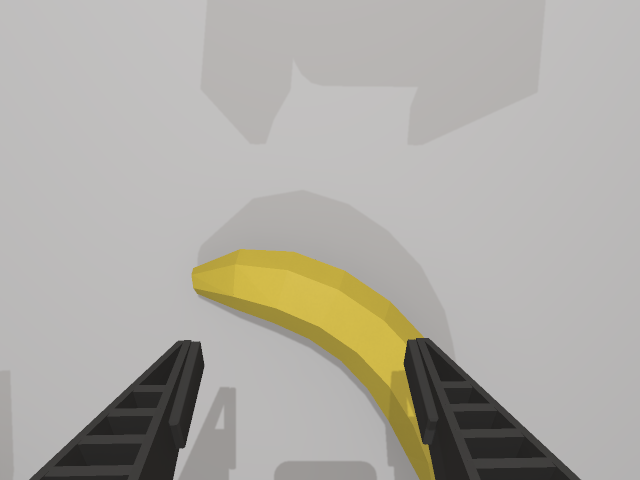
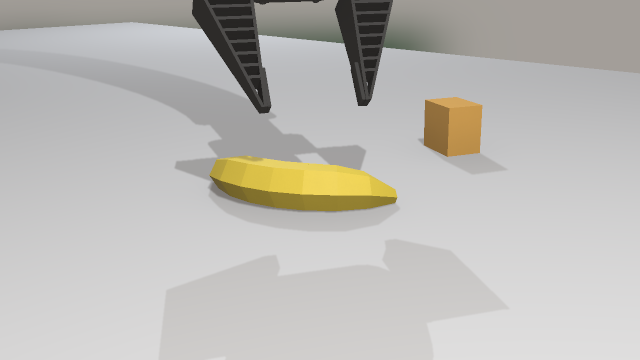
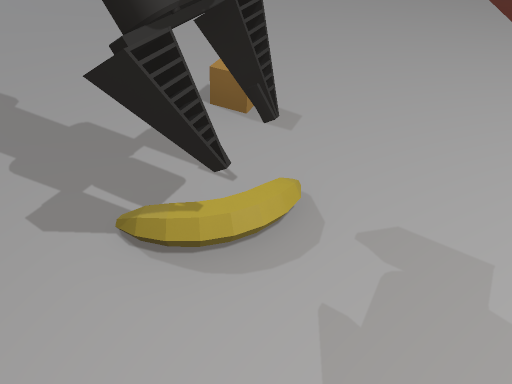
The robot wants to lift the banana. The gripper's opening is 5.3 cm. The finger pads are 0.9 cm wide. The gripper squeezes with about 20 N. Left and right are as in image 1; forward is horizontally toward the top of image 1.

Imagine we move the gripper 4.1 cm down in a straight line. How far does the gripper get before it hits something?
About 3.1 cm
